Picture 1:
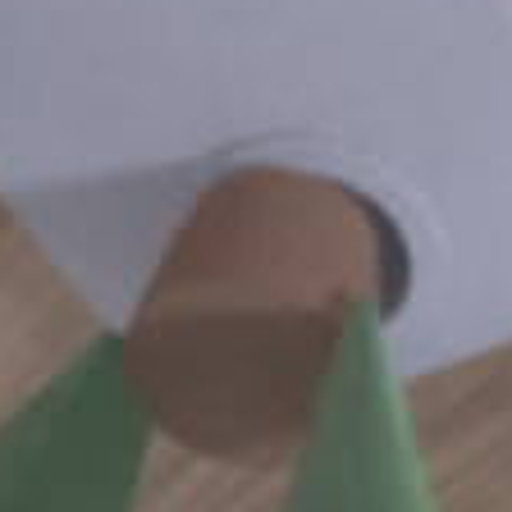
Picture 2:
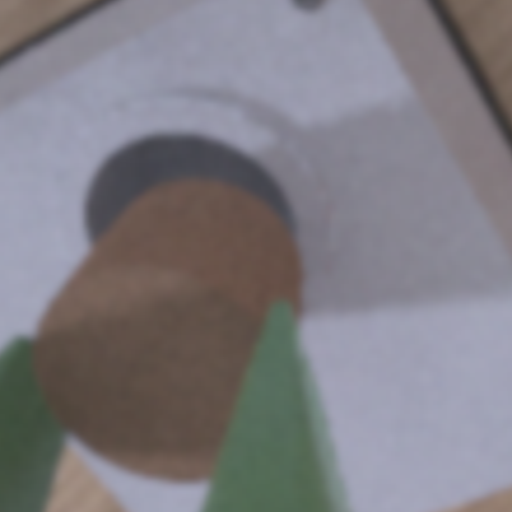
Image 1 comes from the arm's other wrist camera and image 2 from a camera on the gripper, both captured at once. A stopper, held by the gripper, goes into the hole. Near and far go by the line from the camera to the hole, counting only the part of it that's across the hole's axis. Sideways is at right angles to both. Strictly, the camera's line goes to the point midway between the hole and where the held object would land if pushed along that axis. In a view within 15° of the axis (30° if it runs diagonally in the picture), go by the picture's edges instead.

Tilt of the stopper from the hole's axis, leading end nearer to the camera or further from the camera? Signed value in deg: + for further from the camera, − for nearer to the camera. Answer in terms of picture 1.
-2
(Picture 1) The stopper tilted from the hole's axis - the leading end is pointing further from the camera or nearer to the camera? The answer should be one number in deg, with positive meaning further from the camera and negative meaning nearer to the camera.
-2
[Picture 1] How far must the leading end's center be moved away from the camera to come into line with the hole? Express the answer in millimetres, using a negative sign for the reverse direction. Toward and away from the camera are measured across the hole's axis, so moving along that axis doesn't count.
3.3
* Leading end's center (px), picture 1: [281, 247]
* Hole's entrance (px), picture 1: [305, 263]
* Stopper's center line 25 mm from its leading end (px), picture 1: [248, 368]
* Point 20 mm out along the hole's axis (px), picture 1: [280, 351]
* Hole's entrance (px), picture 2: [189, 231]
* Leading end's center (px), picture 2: [207, 267]
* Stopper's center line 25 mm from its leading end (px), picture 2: [162, 369]
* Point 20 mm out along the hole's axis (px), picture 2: [155, 312]
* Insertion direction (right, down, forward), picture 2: [-0.01, -0.54, 0.84]
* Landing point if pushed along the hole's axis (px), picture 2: [210, 258]
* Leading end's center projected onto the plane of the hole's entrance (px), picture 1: [284, 237]
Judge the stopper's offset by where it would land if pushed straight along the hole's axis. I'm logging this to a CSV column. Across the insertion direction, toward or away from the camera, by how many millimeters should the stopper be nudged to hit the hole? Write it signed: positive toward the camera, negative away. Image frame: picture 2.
3.0
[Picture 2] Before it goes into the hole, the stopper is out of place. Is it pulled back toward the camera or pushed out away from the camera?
Pushed out
